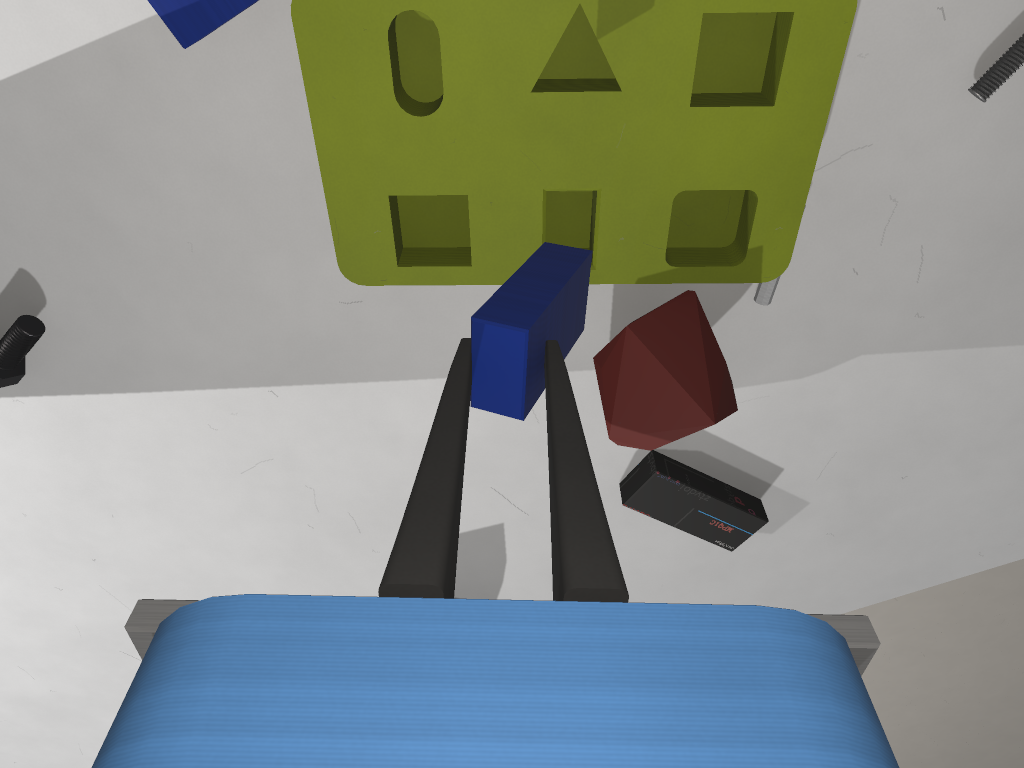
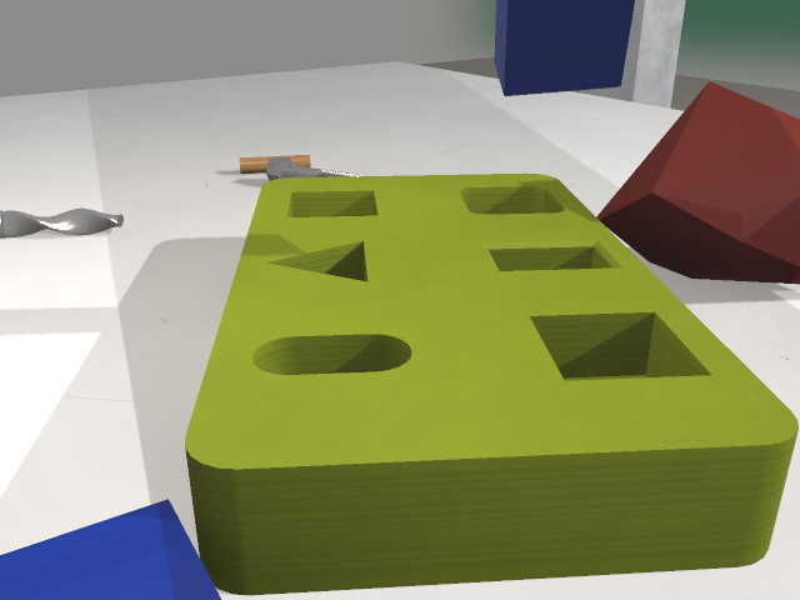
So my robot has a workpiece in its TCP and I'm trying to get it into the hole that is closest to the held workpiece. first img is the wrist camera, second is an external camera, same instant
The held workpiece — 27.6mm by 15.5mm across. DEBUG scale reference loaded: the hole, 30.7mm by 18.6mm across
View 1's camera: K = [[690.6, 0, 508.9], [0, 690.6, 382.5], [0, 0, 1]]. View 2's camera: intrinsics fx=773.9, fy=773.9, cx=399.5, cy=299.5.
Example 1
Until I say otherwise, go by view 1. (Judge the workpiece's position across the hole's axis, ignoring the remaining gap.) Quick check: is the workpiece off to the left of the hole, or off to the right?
It's off to the left.

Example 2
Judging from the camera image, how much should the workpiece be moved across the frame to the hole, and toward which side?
3.9 mm toward the right

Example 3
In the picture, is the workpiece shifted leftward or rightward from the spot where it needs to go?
It's shifted leftward.

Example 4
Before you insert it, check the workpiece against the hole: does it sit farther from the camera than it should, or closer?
Closer

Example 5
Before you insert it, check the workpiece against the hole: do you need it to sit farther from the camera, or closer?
Farther

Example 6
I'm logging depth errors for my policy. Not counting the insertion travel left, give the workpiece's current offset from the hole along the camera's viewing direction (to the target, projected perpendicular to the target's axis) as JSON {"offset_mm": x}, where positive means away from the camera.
{"offset_mm": -4.2}

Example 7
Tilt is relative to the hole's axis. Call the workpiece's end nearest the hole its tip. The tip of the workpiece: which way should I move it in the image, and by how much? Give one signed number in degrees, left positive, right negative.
20°

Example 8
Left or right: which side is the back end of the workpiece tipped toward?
Left

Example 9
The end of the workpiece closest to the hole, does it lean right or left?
It leans right.

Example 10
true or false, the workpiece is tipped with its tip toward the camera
false

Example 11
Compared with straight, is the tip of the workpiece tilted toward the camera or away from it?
The tip is tilted 9° away from the camera.

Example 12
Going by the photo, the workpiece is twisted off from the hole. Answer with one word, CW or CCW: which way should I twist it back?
CCW
